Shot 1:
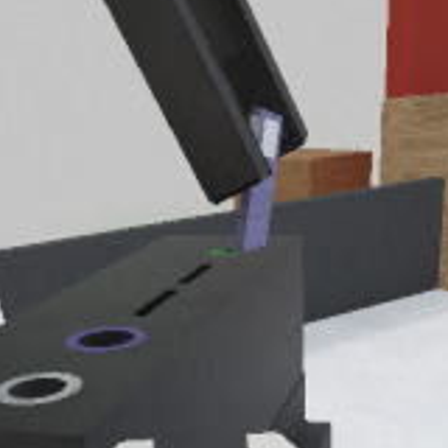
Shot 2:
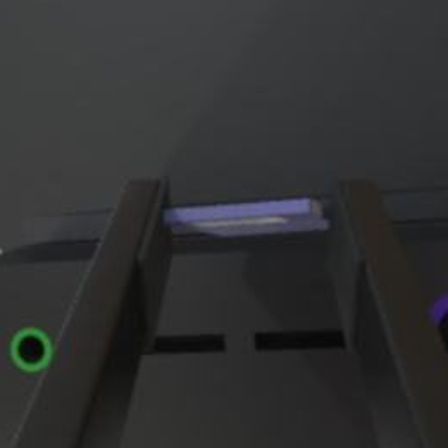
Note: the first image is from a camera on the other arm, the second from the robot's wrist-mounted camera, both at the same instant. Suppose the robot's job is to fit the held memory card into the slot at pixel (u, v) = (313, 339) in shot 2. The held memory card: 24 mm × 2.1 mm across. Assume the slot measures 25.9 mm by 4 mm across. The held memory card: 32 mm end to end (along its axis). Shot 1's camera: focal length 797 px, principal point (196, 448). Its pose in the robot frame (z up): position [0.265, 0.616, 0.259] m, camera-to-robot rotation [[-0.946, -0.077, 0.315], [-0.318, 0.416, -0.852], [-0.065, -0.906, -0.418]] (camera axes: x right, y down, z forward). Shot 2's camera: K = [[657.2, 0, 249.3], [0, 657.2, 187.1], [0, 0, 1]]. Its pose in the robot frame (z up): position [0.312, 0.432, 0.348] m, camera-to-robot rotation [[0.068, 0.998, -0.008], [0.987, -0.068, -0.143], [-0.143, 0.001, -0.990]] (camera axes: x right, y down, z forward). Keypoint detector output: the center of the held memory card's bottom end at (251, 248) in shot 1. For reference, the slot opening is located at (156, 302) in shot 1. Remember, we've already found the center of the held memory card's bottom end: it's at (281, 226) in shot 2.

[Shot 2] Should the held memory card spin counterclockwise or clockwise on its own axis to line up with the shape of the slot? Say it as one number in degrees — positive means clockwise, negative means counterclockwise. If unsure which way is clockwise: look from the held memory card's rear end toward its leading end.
0
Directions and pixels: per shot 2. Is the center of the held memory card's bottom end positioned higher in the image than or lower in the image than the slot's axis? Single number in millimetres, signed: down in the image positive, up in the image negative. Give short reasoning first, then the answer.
Leading end at (281, 226), slot at (313, 339)
Gap along the axis ≈ 13.3 mm
Pushed straight in, it lands at (287, 222)
Its miss has a component of 116.4 px up in the image
Scale that way ≈ 4.63 px/mm
Offset = 116.4 / 4.63 = 25.1 mm
Answer: -25.1
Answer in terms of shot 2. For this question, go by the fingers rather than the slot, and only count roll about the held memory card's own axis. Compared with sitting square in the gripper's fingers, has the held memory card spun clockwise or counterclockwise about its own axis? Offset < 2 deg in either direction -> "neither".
counterclockwise
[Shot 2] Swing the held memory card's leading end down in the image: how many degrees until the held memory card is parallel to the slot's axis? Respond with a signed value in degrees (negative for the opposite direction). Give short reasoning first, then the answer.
Leading end at (281, 226)
30 mm back along its center line: (235, 213)
If it were straight, that would be at (263, 238)
The difference has a component of 24.7 px up in the image
At about 6.56 px/mm, that's 24.7 / 6.56 = 3.8 mm
Its rear end leans asin(3.8 / 30) = 7° that way, so its leading end points down in the image
Answer: -7
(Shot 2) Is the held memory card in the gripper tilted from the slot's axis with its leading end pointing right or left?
right
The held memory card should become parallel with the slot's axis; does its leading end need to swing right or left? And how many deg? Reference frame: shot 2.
8 deg left
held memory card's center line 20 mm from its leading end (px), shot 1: (261, 165)
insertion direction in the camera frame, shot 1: [0.07, 0.91, 0.42]
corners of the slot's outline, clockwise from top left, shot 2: (253, 332), (374, 328), (375, 347), (255, 351)
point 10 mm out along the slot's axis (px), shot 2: (311, 351)
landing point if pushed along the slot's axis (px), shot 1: (252, 300)
